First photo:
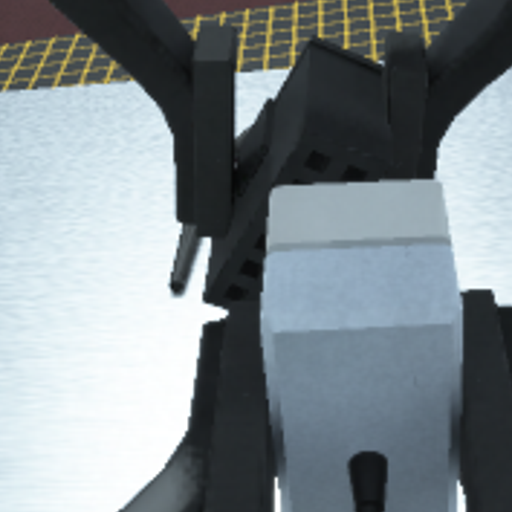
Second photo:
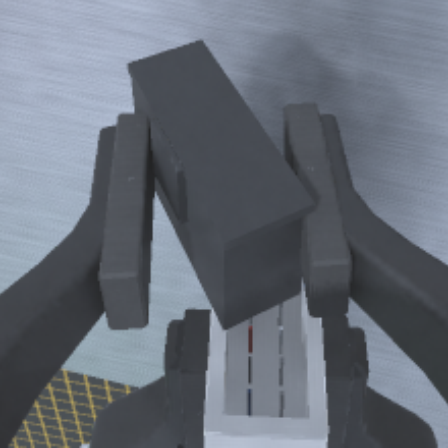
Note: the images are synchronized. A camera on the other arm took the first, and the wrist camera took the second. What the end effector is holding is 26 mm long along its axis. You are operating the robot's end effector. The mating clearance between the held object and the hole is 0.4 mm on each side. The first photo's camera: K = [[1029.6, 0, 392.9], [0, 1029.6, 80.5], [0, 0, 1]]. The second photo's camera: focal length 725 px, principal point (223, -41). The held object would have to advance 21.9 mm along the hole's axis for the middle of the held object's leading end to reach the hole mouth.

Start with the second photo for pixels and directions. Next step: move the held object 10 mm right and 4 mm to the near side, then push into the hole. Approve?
No. Swing the held object's tail end 2° to the far side, pivoting on its leading end. Twist it 29° clockwise, as seen from its tail end. Then make that move, and push it straight in.
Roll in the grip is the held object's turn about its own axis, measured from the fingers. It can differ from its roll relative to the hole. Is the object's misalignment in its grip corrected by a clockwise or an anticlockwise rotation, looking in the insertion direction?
Clockwise
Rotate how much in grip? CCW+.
-23°
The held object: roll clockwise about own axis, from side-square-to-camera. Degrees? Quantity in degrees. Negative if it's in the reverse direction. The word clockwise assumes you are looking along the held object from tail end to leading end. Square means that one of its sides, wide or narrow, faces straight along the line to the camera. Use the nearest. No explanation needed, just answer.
-25
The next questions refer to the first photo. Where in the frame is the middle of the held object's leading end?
(292, 237)
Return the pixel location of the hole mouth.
(362, 317)
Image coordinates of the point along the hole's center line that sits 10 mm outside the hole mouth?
(360, 268)
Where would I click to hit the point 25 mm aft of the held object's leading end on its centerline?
(299, 141)
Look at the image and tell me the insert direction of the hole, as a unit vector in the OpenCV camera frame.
[0.06, 0.51, -0.86]
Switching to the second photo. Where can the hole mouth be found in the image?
(266, 308)
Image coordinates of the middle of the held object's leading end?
(212, 221)
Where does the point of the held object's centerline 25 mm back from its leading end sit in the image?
(211, 129)
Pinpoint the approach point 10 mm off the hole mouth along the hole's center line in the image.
(266, 278)
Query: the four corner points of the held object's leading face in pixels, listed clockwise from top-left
(139, 158), (204, 134), (300, 294), (223, 332)
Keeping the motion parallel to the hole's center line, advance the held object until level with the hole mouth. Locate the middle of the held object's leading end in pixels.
(215, 290)
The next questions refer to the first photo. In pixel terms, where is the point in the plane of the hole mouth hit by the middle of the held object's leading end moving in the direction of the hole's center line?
(288, 340)
